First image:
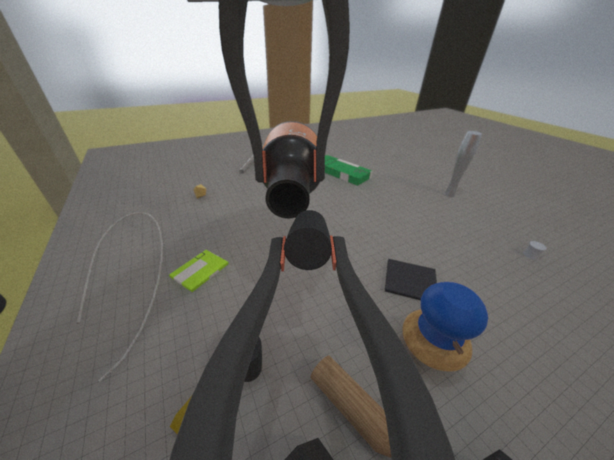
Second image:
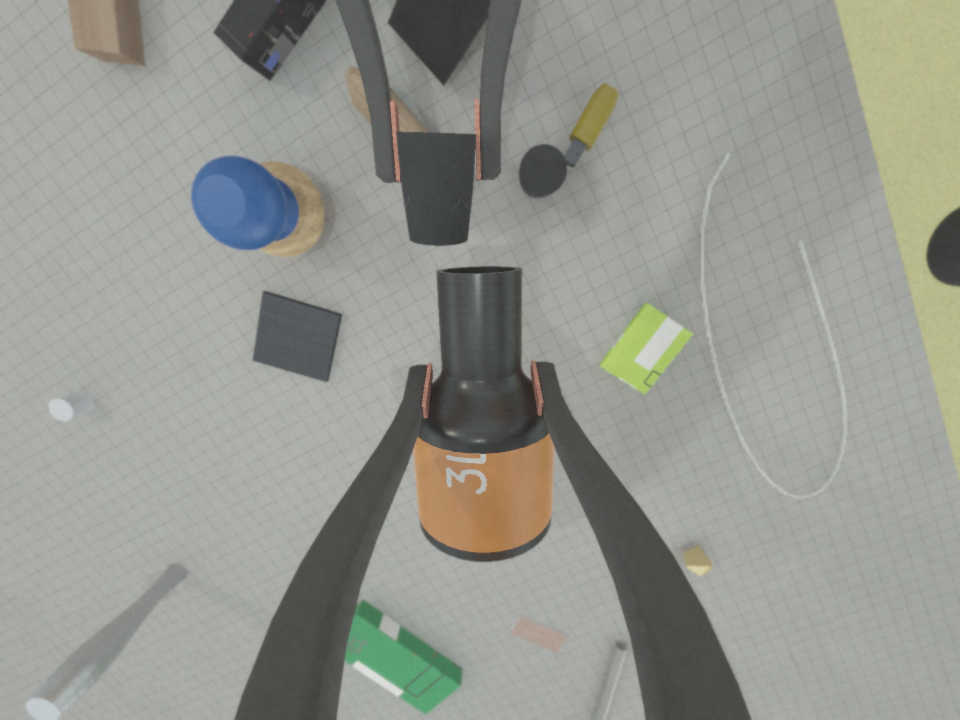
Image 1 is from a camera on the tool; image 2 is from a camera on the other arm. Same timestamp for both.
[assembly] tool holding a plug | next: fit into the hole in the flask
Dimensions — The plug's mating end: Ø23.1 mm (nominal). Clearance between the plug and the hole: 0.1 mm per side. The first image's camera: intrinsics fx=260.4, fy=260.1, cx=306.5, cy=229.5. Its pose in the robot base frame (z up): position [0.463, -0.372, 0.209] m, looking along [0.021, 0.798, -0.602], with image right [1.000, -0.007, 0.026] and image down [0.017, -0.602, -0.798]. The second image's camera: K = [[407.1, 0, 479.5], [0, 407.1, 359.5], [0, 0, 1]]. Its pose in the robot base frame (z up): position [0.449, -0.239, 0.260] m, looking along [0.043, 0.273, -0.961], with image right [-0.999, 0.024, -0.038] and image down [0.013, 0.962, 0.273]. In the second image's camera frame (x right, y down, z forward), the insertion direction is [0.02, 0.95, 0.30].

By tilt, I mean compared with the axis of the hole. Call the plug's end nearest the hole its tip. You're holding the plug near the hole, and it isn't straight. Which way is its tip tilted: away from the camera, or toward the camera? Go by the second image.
away
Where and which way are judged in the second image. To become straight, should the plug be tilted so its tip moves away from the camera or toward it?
It should be tilted so its tip moves toward the camera.
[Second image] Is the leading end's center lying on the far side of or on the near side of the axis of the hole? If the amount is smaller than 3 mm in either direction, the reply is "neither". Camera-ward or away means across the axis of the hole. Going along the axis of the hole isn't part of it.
far side
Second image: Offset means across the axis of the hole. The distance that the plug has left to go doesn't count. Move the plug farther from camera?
No
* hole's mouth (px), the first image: [287, 200]
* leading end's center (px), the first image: [309, 225]
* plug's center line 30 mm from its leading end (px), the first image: [307, 248]
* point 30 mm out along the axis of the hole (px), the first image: [284, 227]
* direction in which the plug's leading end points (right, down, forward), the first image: [0.05, -0.41, 0.91]
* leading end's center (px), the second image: [438, 239]
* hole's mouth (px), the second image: [479, 269]
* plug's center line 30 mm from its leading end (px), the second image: [436, 140]
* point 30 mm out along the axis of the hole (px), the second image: [476, 167]
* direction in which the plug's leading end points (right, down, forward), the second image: [-0.03, 0.88, 0.48]
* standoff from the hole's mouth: 10 mm
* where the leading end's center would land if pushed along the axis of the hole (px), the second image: [440, 267]
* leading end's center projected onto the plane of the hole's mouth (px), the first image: [309, 216]
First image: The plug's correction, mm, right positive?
-14 mm
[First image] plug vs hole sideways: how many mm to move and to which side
14 mm, left
